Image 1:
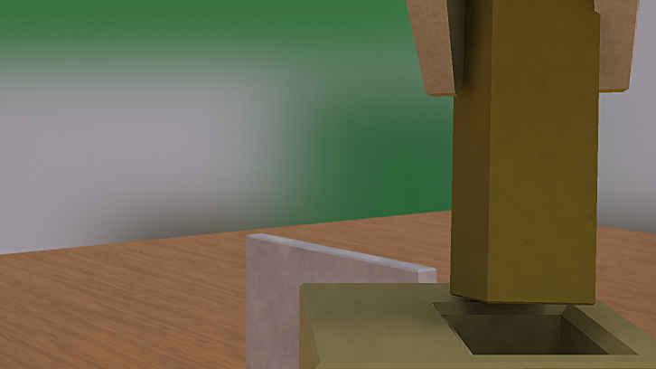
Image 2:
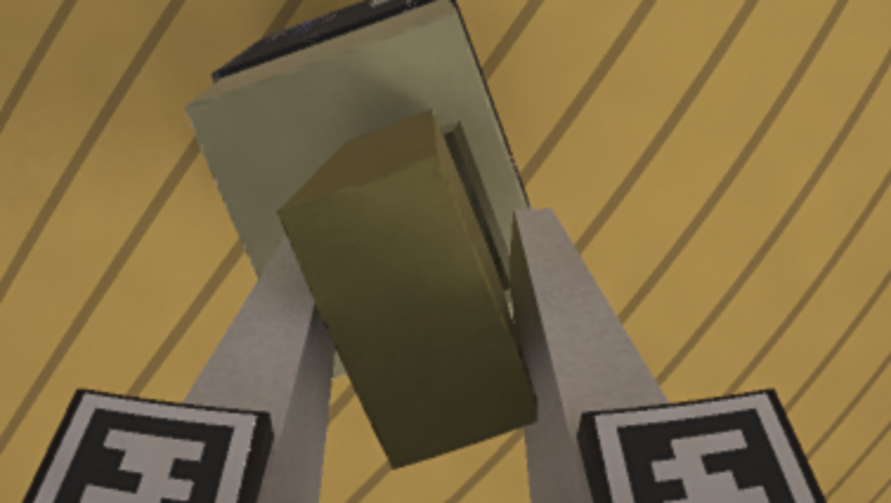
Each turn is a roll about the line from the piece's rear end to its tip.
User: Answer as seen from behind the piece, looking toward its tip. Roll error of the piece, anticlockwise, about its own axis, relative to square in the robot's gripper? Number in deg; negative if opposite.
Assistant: 21

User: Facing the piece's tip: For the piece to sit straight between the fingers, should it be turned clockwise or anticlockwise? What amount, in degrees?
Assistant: 21 degrees anticlockwise
